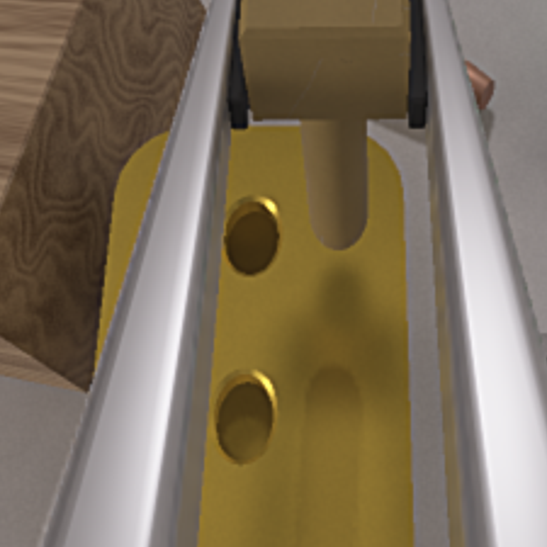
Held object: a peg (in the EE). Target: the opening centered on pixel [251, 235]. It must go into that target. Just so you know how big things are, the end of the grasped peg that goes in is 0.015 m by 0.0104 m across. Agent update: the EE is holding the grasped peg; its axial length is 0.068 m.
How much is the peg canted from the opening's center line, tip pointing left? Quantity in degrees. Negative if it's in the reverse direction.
0
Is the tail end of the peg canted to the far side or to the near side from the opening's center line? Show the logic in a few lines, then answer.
If it were straight, the peg would be seen about 24° from end-on
It's seen about 27° from end-on
Its tail end leans 27 - 24 = 3° to the far side, so its tip points to the near side
Answer: far side
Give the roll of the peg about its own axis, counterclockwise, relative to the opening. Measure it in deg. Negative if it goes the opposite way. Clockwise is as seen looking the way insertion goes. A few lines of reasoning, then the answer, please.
Across its tip, its midline runs from [309, 211] to [367, 211]
Matched to the opening, that would run from [309, 211] to [367, 211]
So it's rolled about 0°
Answer: 0
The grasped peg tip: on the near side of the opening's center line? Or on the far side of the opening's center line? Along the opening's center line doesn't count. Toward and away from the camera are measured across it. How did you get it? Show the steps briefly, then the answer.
Tip at [338, 211], opening at [251, 235]
Gap along the axis ≈ 22.6 mm
Pushed straight in, it lands at [340, 258]
Its miss has a component of 35.5 px to the near side
Scale that way ≈ 4.81 px/mm
Offset = 35.5 / 4.81 = 7.4 mm
Answer: near side
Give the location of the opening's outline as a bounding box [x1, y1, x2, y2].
[223, 199, 278, 272]
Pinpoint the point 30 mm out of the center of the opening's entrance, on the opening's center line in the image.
[236, 168]
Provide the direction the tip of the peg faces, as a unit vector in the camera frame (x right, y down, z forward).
[0.03, 0.56, 0.82]
